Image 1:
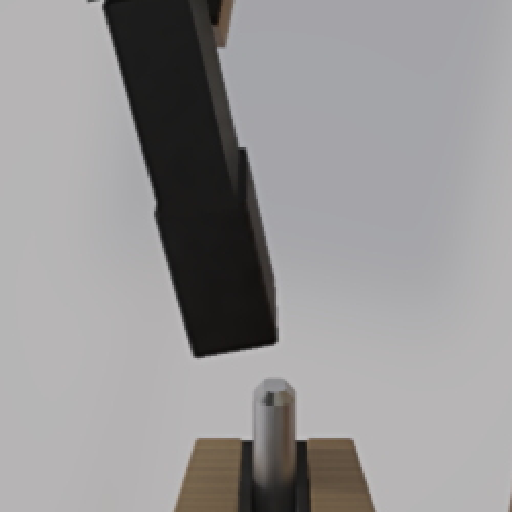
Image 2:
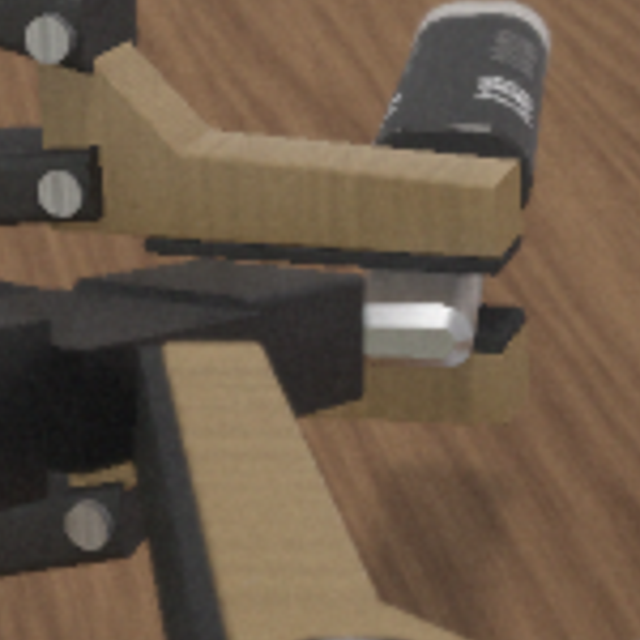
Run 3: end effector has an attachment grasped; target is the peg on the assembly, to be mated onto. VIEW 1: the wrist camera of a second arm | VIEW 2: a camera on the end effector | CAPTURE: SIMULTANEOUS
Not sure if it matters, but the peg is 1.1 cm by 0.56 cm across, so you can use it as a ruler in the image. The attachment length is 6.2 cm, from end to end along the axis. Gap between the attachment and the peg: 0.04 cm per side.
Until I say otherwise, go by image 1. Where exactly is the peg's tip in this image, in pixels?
x=274, y=384
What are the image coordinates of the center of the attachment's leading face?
x=236, y=318
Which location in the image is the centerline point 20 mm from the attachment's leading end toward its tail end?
x=199, y=167
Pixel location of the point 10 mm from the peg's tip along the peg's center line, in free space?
x=274, y=308
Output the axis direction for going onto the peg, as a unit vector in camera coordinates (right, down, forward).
[0.00, 0.99, 0.13]
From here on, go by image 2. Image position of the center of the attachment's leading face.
x=280, y=327
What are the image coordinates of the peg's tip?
x=406, y=341
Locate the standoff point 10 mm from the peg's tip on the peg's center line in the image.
x=395, y=382
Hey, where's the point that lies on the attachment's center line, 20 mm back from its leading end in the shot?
x=145, y=356
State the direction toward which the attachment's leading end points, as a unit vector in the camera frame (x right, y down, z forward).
[0.64, 0.01, 0.77]
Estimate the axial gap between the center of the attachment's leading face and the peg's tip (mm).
10 mm
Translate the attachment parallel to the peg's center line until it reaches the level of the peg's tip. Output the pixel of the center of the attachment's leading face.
x=296, y=289
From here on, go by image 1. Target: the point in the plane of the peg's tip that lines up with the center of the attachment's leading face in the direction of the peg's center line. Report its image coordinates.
x=236, y=401
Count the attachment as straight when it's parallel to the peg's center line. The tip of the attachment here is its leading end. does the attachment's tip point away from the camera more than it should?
yes
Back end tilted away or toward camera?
toward
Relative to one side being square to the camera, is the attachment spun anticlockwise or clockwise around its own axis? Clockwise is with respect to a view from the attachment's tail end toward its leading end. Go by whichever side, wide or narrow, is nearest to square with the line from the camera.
clockwise
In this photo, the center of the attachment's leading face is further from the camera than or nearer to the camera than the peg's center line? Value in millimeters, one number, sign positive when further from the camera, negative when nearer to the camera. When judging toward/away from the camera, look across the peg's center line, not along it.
-9
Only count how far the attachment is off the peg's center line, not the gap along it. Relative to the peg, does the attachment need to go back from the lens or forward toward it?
Back from the lens, 9 mm.
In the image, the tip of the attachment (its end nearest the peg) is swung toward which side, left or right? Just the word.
right
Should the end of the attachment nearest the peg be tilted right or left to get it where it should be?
left
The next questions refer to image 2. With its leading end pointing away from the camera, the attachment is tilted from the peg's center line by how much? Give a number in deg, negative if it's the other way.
3
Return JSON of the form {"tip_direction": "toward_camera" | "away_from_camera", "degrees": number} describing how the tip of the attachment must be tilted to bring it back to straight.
{"tip_direction": "toward_camera", "degrees": 3}
